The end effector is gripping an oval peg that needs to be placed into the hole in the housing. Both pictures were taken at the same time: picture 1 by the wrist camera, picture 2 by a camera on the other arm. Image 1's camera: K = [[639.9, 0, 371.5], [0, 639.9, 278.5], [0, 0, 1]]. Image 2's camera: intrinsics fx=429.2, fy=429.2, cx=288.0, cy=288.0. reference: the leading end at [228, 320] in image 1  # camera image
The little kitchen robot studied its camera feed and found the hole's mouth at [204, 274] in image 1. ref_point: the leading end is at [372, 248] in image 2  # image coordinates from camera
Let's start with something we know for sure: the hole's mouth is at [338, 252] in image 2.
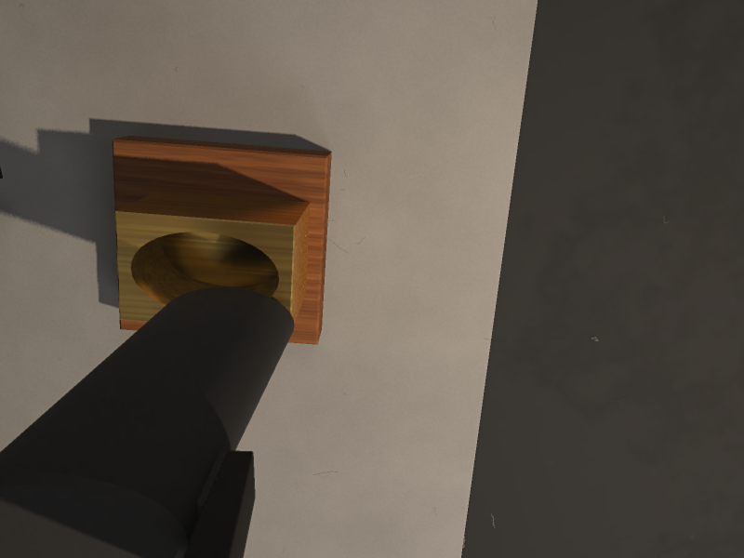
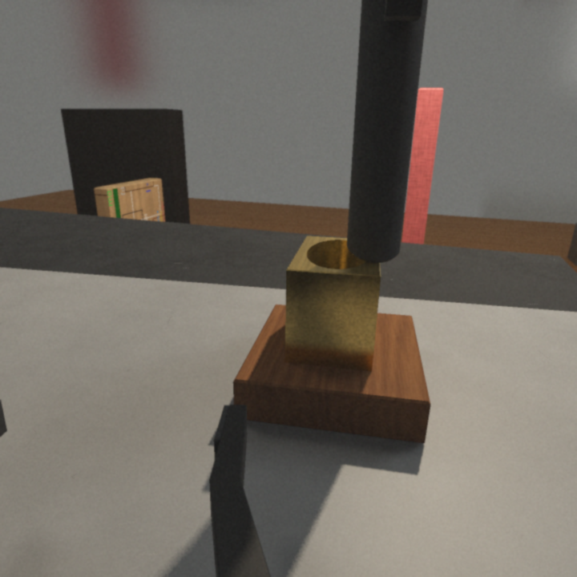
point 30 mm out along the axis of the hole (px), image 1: [172, 308]
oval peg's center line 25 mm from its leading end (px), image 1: [202, 354]
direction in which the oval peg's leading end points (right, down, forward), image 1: [0.06, -0.29, 0.96]
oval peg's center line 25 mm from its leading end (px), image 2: [378, 186]
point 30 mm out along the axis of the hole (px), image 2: [342, 176]
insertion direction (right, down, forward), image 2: [-0.01, 0.94, 0.35]
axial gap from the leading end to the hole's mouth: 0.9 mm
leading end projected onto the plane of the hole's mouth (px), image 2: [372, 250]
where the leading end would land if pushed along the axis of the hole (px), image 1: [229, 319]
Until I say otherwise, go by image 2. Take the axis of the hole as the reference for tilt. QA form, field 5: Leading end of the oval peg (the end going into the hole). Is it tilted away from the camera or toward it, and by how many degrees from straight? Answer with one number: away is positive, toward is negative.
2°
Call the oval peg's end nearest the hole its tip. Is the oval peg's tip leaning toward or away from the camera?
It's leaning away from the camera.
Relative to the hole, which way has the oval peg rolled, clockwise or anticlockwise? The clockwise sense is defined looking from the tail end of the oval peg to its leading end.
anticlockwise
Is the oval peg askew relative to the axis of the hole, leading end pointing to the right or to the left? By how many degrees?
0°
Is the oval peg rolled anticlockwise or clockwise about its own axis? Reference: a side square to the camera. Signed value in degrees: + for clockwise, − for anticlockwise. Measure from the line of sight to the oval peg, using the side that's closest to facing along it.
-5
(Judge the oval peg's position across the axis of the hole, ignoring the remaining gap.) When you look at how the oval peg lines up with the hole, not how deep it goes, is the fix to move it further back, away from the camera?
No
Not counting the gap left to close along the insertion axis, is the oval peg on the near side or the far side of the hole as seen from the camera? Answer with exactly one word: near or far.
far
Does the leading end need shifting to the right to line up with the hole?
no
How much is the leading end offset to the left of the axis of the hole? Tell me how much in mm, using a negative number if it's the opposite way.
-13.8
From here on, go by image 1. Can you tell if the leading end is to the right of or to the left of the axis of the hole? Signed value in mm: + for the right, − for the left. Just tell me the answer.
6.2
